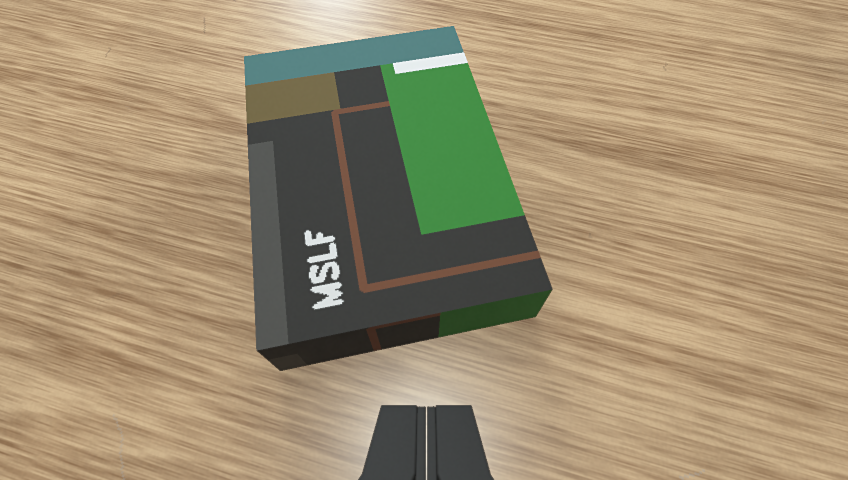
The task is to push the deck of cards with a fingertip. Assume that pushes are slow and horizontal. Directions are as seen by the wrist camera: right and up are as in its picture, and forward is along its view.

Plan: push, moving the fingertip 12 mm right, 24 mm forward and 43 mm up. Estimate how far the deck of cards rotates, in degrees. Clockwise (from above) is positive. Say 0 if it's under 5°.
-16
